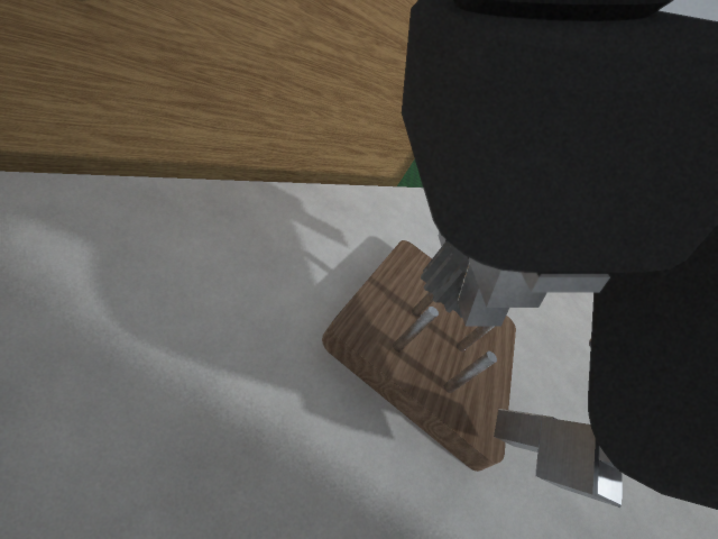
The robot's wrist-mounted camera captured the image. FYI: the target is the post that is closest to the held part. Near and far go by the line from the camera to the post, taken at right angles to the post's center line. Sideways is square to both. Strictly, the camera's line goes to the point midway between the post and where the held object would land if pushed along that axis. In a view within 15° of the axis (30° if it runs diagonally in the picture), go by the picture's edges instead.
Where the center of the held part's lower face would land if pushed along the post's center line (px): (430, 310)

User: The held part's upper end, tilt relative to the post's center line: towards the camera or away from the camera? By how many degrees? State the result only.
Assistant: Away, 2°

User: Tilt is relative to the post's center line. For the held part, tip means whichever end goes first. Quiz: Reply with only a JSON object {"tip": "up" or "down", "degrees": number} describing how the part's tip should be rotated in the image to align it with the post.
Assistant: {"tip": "up", "degrees": 3}

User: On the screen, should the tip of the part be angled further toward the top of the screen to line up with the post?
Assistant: Yes
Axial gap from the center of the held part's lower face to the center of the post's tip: 14.8 mm
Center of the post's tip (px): (433, 311)
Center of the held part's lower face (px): (449, 291)
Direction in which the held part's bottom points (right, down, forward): [-0.43, 0.71, 0.56]
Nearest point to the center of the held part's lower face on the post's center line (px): (452, 292)
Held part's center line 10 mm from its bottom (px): (462, 276)
